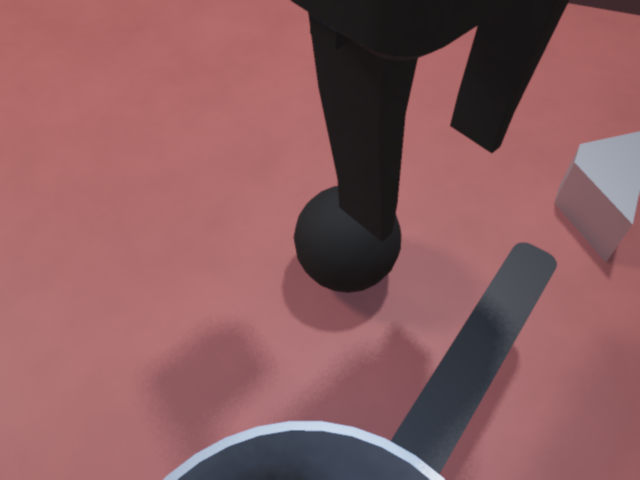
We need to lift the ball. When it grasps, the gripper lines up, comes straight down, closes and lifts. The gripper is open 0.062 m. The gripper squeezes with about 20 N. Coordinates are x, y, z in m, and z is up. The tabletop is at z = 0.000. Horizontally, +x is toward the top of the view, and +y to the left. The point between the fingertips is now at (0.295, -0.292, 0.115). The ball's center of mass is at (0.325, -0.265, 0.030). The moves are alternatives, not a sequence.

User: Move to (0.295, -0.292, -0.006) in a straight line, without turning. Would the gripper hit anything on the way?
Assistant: Yes

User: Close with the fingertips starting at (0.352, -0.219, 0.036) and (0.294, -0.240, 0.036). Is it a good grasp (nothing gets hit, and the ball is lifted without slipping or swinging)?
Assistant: No
